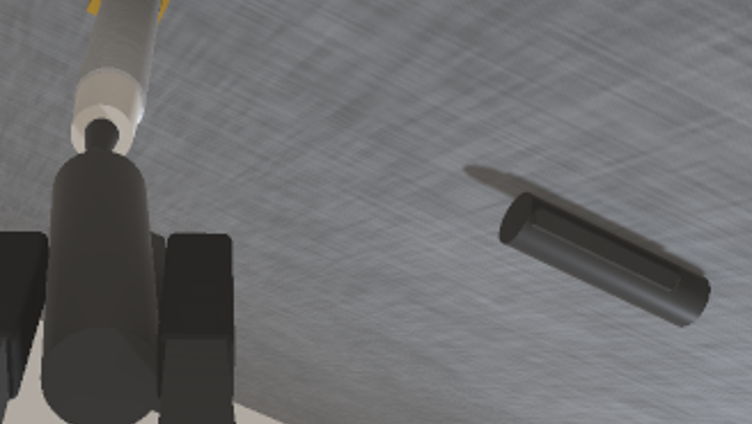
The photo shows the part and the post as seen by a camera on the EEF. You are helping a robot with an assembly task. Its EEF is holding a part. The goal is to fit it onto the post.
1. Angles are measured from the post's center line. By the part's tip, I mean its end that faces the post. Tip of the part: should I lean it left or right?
Right.

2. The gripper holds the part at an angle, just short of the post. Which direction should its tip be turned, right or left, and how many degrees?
Right, 5 degrees

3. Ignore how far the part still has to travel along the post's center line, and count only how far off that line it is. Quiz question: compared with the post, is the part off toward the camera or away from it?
Away from it

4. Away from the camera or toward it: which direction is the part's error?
Away from the camera.
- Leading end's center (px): [99, 192]
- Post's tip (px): [96, 157]
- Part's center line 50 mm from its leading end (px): [102, 360]
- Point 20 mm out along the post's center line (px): [85, 209]
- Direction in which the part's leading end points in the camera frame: [-0.06, -0.48, 0.88]

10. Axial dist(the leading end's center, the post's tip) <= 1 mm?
No
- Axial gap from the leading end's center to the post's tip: 7.2 mm
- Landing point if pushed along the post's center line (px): [103, 174]
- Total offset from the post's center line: 3.1 mm
